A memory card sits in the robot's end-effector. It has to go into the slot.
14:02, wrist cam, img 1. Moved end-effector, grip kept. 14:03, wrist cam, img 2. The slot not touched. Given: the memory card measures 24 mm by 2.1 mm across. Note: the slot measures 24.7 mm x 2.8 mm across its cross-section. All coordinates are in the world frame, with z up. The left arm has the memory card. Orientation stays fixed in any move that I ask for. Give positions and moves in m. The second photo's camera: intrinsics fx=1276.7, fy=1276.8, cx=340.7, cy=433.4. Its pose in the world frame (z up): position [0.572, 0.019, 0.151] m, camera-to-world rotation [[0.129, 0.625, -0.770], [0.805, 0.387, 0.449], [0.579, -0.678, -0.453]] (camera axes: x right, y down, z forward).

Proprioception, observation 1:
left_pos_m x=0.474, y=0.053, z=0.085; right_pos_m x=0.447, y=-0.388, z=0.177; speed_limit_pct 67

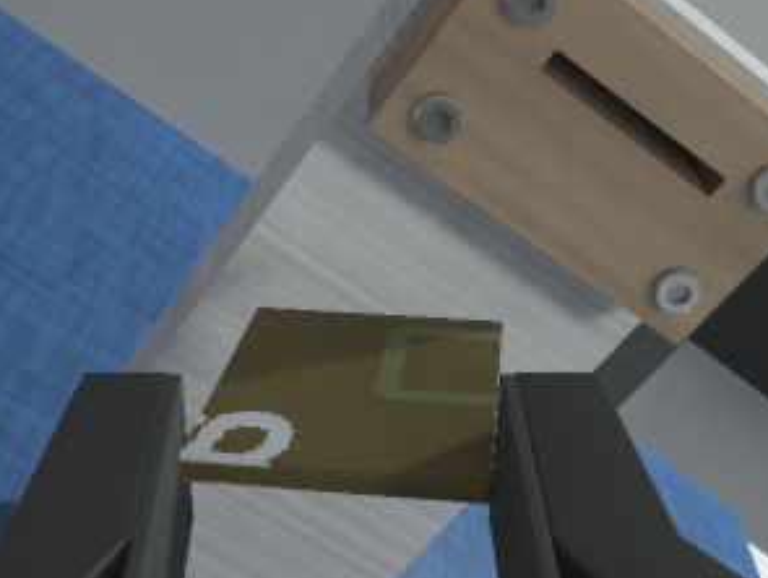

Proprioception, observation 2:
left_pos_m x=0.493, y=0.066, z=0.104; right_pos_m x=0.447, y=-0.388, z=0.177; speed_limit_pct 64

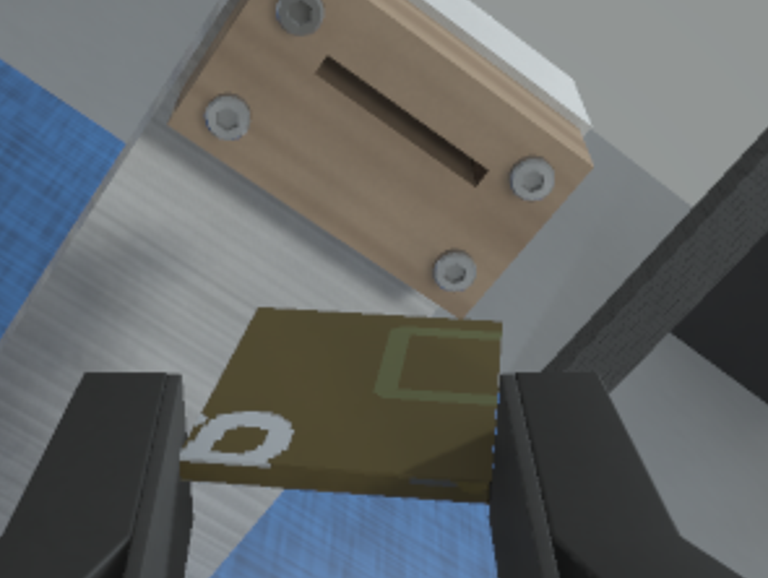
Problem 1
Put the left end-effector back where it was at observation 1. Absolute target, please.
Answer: x=0.474, y=0.053, z=0.085
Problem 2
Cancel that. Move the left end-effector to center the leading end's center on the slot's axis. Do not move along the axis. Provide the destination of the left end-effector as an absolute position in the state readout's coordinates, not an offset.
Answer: x=0.493, y=0.065, z=0.111
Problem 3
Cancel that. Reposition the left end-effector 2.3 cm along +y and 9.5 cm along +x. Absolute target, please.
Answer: x=0.588, y=0.089, z=0.104
